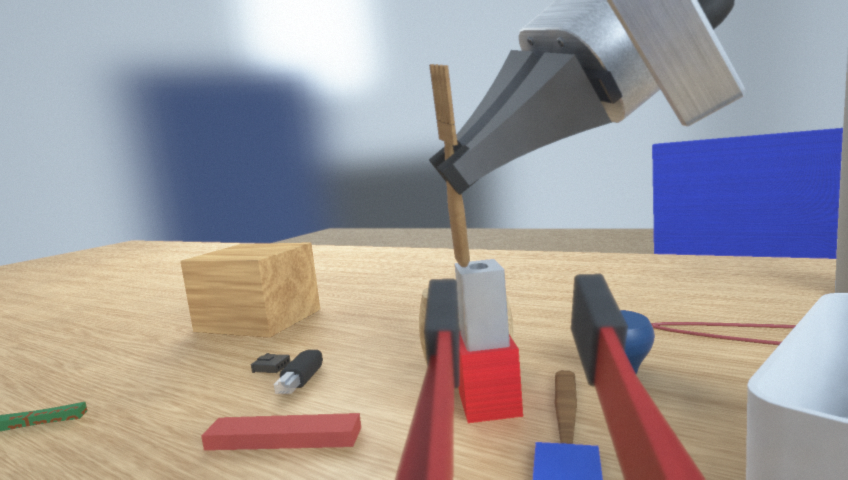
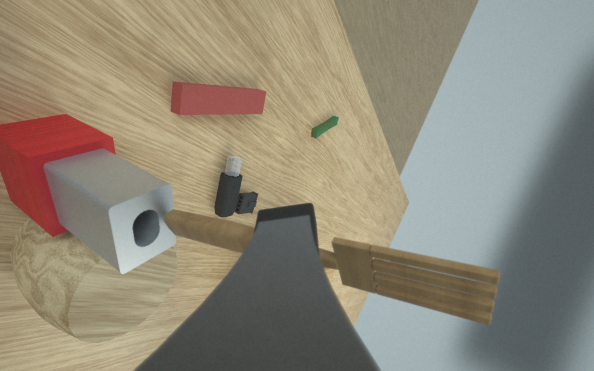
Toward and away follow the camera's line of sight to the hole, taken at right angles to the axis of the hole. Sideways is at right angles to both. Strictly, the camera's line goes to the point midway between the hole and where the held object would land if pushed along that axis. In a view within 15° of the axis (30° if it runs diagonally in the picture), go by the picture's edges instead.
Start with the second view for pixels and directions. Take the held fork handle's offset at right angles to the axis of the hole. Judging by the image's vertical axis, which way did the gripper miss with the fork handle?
Up
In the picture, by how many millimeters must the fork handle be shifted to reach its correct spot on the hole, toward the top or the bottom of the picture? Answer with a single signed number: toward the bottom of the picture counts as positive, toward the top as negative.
+6.8 mm
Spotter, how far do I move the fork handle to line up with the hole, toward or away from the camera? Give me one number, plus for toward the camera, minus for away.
+5.4 mm
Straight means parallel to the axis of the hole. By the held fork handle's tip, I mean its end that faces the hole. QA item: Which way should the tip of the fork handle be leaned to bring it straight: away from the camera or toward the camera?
The tip should be leaned 9.3° toward the camera.
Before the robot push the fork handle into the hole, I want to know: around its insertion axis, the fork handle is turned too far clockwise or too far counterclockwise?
Too far counterclockwise
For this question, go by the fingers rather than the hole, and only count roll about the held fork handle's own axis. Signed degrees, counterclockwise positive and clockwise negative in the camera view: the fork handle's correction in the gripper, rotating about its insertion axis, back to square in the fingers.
-8.7°
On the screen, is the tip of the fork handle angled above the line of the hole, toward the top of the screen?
No
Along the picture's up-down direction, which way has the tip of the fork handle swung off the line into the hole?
Downward
